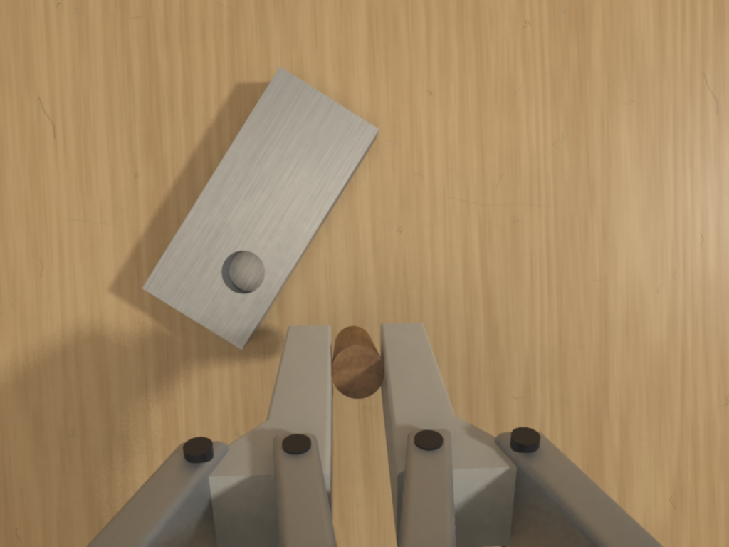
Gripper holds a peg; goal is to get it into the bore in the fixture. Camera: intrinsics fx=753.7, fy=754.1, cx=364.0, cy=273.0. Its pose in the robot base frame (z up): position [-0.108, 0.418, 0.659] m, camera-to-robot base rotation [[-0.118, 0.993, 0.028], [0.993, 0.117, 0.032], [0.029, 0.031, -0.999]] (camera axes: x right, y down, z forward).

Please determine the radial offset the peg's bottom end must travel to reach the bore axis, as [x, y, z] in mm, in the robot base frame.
[-15.6, -34.1, 0.0]
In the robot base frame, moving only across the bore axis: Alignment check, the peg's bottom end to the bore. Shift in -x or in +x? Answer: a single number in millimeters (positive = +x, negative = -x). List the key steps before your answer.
Move right ≈ -32.0 mm, along [-0.12, 0.99, 0.00]
Move down in the image ≈ -19.5 mm, along [0.99, 0.12, 0.00]
x: -32.0 × -0.12 + -19.5 × 0.99 = -15.5 mm
=> -15.5
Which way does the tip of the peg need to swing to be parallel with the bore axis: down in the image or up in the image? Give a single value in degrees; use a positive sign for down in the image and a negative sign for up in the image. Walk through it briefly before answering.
Tip at [353, 344]
50 mm back along its center line: [356, 364]
If it were straight, that would be at [356, 374]
The difference has a component of 10.0 px up in the image
At about 4.77 px/mm, that's 10.0 / 4.77 = 2.1 mm
Its back end leans asin(2.1 / 50) = 2° that way, so its tip points down in the image
=> -2
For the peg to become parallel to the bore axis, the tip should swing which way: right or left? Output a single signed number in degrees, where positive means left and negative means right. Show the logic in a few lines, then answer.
Tip at [353, 344]
50 mm back along its center line: [356, 364]
If it were straight, that would be at [356, 374]
The difference has a component of 0.1 px left
At about 4.78 px/mm, that's 0.1 / 4.78 = 0.0 mm
Its back end leans asin(0.0 / 50) = 0° that way
=> 0
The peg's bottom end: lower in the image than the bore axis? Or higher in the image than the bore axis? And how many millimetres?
19.5 mm lower
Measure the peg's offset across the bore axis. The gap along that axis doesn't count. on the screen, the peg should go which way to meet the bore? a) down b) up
b
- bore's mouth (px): [243, 272]
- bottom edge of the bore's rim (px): [243, 293]
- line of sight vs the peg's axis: 5°
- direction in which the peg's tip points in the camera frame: [-0.03, 0.01, 1.00]
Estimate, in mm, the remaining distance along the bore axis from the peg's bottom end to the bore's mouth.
Can't tell exactly from nearly end-on: about 0 to 22 mm. A look from the side would help.
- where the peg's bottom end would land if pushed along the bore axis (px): [352, 338]
